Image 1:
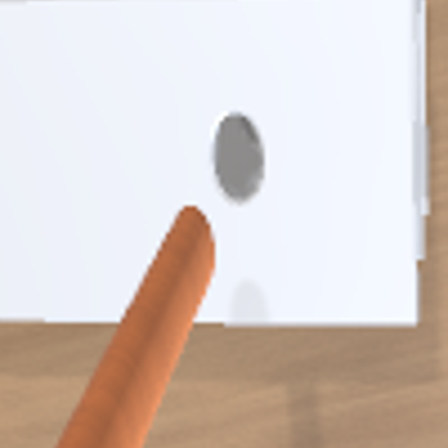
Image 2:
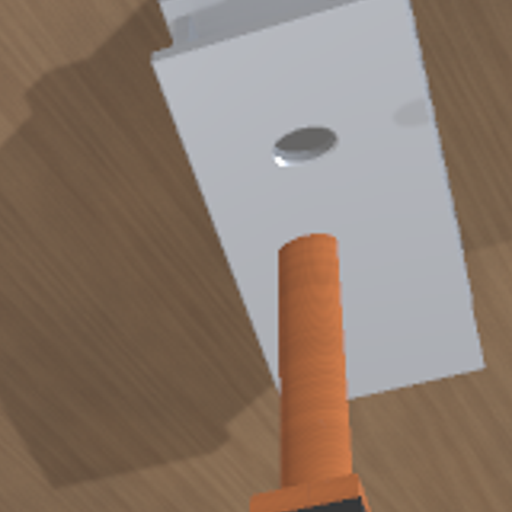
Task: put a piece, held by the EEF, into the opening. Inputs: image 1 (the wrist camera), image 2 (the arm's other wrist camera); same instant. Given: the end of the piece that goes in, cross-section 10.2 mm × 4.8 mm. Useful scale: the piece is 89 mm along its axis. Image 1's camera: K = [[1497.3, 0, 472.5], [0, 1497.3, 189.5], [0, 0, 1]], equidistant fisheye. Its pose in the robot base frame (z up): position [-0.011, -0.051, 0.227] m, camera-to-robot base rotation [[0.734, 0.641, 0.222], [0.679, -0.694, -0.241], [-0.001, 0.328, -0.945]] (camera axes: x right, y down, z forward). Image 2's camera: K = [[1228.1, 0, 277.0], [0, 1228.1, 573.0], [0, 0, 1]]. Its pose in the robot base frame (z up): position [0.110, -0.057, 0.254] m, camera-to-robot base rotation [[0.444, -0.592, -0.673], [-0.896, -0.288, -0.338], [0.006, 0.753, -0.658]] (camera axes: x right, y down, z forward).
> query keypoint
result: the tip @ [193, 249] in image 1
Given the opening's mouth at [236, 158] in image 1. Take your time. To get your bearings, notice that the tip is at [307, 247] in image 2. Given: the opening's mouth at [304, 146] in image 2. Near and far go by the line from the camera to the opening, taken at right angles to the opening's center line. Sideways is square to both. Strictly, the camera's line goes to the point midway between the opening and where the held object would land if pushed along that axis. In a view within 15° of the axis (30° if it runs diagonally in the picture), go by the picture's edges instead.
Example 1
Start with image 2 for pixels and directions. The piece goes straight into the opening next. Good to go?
Yes. It's lined up and straight, so guide it straight in.
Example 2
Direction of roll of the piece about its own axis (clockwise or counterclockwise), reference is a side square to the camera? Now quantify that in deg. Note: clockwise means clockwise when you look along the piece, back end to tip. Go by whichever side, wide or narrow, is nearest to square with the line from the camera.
13.6° counterclockwise
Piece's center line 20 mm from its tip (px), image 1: [157, 326]
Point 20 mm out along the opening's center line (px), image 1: [210, 211]
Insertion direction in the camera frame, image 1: [0.00, -0.33, 0.94]
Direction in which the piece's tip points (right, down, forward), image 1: [0.00, -0.33, 0.94]
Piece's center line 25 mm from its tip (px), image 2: [311, 342]
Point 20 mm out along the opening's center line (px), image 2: [307, 207]
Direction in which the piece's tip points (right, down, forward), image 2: [-0.01, -0.75, 0.66]
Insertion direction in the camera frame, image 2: [-0.01, -0.75, 0.66]
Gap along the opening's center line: 32 mm
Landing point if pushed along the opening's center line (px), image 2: [303, 146]
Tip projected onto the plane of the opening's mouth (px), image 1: [237, 157]
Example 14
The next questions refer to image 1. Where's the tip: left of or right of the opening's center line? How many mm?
0 mm
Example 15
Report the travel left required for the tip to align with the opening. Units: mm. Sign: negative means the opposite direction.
0
